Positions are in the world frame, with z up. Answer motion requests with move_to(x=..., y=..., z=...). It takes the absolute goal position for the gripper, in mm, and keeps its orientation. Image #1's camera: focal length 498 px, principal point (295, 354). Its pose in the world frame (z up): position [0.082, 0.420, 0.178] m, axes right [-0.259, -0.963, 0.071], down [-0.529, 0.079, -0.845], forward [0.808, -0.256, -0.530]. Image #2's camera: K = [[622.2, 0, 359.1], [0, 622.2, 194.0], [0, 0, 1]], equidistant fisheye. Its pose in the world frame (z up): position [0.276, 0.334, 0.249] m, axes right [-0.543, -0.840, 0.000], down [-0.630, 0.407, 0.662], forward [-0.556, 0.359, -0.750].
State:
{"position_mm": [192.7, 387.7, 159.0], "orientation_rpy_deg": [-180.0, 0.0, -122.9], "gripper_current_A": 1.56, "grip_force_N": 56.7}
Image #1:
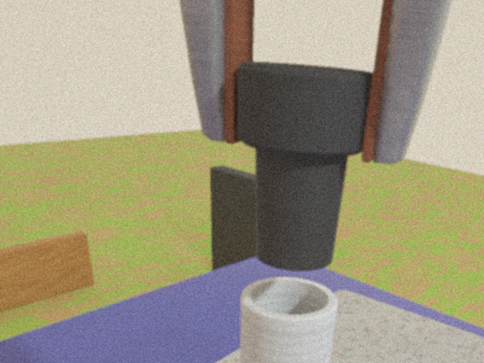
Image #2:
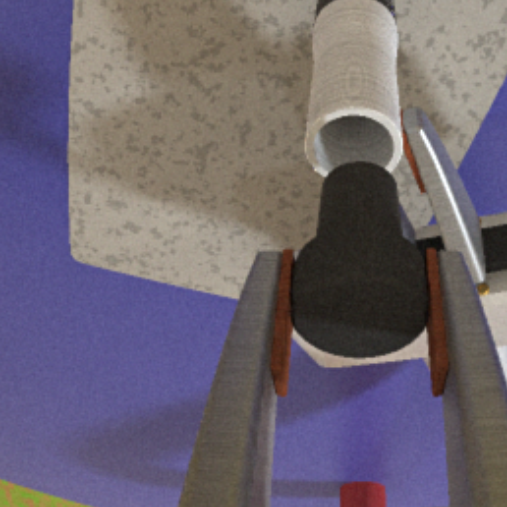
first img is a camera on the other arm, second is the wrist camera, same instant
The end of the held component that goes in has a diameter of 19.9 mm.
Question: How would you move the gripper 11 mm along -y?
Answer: move_to(x=192.7, y=376.7, z=159.0)

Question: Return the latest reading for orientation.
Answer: [-180.0, 0.0, -122.9]
